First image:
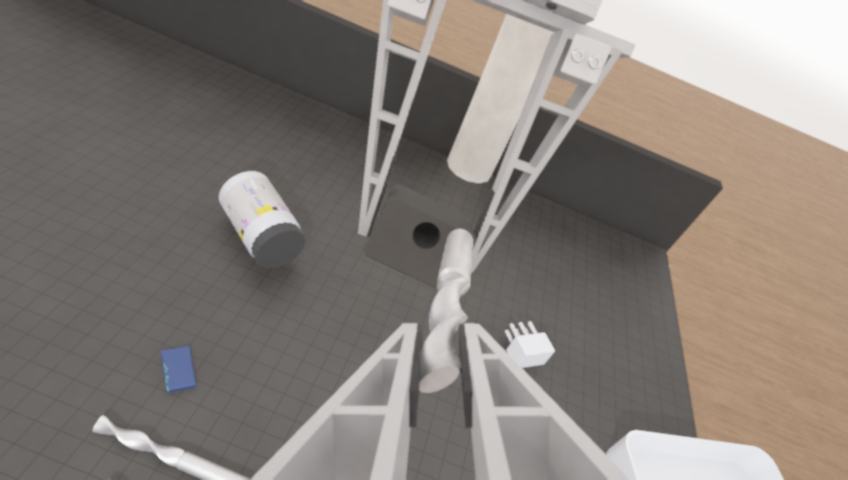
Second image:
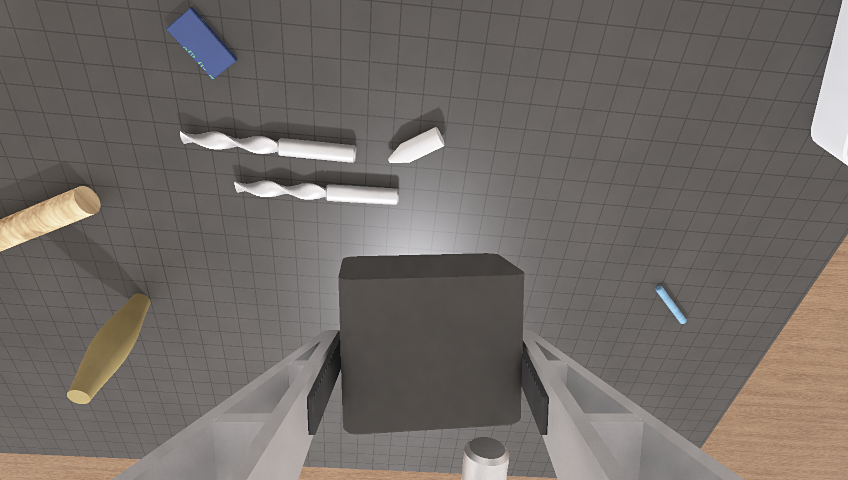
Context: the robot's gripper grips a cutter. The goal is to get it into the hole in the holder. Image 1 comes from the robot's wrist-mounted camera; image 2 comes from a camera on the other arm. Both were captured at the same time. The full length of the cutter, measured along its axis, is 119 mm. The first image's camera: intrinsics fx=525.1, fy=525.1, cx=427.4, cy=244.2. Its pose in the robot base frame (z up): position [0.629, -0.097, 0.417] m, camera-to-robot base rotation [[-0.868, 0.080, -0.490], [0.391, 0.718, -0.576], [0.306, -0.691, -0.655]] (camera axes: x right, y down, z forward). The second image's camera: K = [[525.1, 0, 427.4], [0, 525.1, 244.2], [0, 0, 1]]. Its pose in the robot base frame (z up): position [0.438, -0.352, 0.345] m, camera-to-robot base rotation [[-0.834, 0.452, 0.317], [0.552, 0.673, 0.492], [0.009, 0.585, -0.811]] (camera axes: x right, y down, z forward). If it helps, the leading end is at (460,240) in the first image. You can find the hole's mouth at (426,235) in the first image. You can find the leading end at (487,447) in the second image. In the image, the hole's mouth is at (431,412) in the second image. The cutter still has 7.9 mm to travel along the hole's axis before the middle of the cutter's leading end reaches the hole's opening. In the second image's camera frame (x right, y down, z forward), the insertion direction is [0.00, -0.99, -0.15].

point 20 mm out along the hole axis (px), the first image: (426,246)
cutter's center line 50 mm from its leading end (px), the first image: (454,280)
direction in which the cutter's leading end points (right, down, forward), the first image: [0.10, -0.30, 0.95]
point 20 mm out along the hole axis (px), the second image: (432,478)
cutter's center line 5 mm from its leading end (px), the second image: (485,463)
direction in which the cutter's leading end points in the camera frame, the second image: [0.08, -0.97, -0.23]
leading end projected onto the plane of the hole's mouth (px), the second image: (487,420)
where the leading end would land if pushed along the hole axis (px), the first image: (459,236)
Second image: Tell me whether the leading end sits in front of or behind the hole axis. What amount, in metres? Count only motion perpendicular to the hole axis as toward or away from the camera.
in front, 0.004 m
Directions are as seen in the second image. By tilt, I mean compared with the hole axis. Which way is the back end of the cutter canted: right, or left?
It's canted left.
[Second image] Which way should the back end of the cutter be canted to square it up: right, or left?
It should be canted right.
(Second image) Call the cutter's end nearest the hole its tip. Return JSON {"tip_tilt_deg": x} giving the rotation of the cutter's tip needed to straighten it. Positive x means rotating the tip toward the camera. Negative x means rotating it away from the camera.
{"tip_tilt_deg": -4}
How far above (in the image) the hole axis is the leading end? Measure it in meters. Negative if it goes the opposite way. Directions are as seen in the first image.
-0.001
